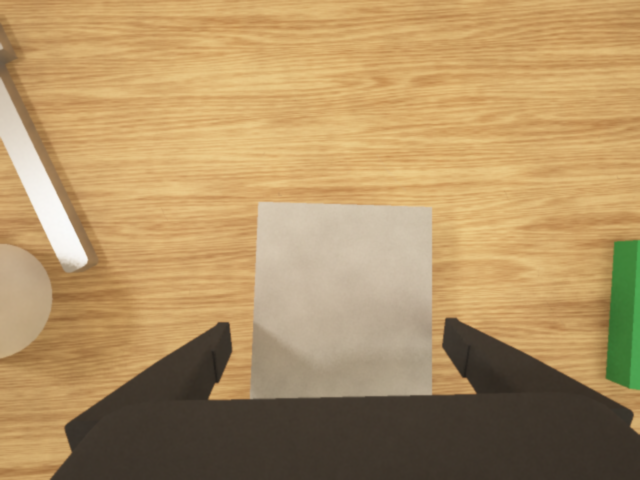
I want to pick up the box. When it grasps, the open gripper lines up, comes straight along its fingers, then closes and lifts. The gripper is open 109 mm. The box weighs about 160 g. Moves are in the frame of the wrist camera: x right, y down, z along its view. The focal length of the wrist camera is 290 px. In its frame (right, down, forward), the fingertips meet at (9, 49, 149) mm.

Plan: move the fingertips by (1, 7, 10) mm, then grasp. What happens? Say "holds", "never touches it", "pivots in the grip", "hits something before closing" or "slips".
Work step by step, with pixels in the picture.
Open fingertips: (239, 342) and (437, 338)
Their height above the table: 46 mm
Way in: clear.
The fingers overlap it by 5 mm from their tips.
Width at the pads: 97 mm
Once gripped, the pads press on it about 5° from head-on.
Weight: about 160 g
Center of mass: (339, 317)
The pads can hold that.
Answer: holds

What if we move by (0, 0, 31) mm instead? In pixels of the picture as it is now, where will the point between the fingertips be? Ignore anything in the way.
(334, 318)

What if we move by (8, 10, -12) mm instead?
(355, 363)
